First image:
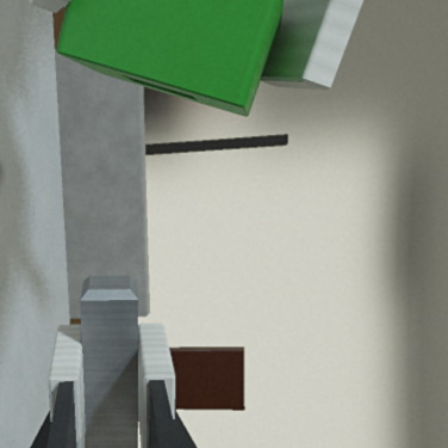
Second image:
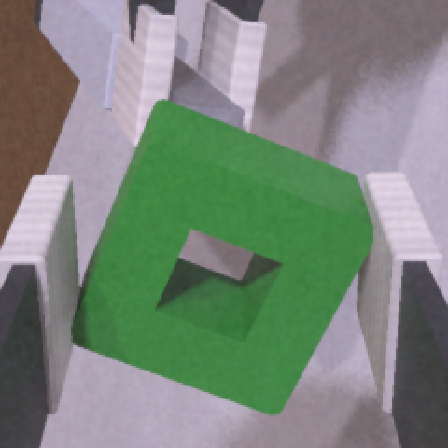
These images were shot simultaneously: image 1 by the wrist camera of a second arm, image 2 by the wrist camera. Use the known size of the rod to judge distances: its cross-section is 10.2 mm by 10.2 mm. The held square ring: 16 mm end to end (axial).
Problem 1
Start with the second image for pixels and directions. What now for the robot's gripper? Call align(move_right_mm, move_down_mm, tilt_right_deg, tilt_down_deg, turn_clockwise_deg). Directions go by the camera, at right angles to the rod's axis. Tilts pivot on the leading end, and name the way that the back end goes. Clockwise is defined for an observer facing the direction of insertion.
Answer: align(9.4, -2.1, 17, -3, -13)
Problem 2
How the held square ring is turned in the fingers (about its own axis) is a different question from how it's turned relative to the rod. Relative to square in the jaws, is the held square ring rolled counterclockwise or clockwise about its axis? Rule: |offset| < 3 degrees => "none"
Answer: clockwise
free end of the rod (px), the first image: (109, 282)
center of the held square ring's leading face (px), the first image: (161, 88)
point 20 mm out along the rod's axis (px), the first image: (107, 169)
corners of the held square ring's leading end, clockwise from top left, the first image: (53, 51), (243, 108), (248, 117), (99, 73)
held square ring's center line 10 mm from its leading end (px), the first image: (180, 22)
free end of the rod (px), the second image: (213, 140)
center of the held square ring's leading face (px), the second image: (217, 229)
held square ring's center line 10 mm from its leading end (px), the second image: (218, 263)
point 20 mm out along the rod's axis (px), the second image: (254, 179)
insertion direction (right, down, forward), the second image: [-0.28, -0.36, 0.89]
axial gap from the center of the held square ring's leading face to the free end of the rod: 32.1 mm
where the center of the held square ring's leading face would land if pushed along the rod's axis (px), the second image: (158, 158)
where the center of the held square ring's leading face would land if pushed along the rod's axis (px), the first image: (158, 275)
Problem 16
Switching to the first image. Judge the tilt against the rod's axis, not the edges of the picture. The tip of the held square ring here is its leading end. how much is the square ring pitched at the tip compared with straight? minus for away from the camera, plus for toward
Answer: +6°
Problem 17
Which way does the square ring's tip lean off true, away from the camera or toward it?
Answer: Toward
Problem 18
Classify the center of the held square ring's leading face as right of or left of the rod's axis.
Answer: right
